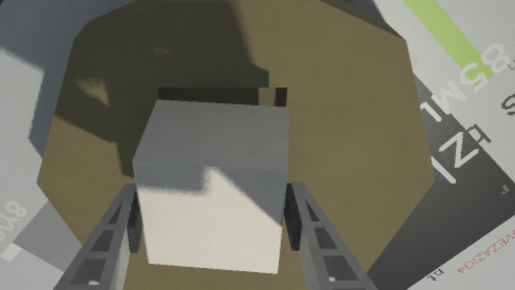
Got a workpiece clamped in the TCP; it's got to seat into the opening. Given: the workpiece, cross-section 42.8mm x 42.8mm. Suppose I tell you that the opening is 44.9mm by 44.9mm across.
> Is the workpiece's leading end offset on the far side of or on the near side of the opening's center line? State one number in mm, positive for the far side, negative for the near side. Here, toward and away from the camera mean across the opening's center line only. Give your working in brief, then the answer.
Leading end at (223, 155), opening at (222, 145)
Gap along the axis ≈ 10.3 mm
Pushed straight in, it lands at (222, 141)
Its miss has a component of 3.5 px to the near side
Scale that way ≈ 2.42 px/mm
Offset = 3.5 / 2.42 = 1.4 mm
Final answer: -1.4
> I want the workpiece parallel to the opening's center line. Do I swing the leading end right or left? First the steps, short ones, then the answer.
Leading end at (223, 155)
30 mm back along its center line: (212, 214)
If it were straight, that would be at (225, 203)
The difference has a component of 13.3 px left
At about 3.3 px/mm, that's 13.3 / 3.3 = 4.0 mm
Its back end leans asin(4.0 / 30) = 8° that way, so its leading end points right
Final answer: left
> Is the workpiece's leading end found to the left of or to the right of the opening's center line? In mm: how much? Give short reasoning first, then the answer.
Leading end at (223, 155), opening at (222, 145)
Gap along the axis ≈ 10.3 mm
Pushed straight in, it lands at (222, 141)
Its miss has a component of 0.1 px left
Scale that way ≈ 2.71 px/mm
Offset = 0.1 / 2.71 = 0.0 mm
Final answer: 0.0 mm
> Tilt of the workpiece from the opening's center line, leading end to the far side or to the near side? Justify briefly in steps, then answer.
If it were straight, the workpiece would be seen about 29° from end-on
It's seen about 38° from end-on
Its back end leans 38 - 29 = 9° to the far side, so its leading end points to the near side
Final answer: near side
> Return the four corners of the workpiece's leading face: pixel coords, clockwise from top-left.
(159, 100), (287, 107), (278, 203), (169, 195)
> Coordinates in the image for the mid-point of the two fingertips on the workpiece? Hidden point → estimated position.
(214, 195)
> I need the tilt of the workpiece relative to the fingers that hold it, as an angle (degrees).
12°
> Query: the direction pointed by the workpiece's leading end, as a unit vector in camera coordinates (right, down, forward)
[0.09, -0.65, 0.75]
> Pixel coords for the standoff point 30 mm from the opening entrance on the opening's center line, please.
(224, 189)
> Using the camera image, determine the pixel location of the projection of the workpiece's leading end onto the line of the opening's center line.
(223, 158)
